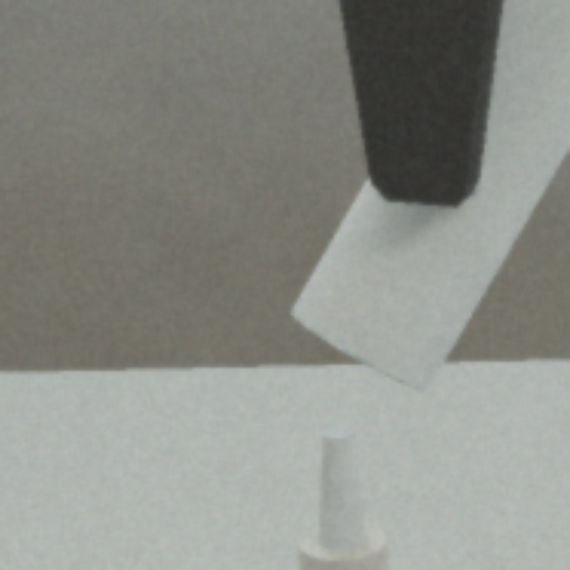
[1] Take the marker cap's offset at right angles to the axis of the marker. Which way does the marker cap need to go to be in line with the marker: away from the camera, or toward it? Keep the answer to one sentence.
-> It needs to go away from the camera.
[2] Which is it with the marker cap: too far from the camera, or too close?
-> Too close to the camera, 2.8 mm.
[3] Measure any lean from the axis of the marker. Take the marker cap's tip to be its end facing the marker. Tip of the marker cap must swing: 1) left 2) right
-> 2
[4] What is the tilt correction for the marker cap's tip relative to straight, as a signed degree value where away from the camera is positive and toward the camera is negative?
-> +15°
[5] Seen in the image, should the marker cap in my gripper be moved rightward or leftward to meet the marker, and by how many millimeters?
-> Leftward, 2.0 mm
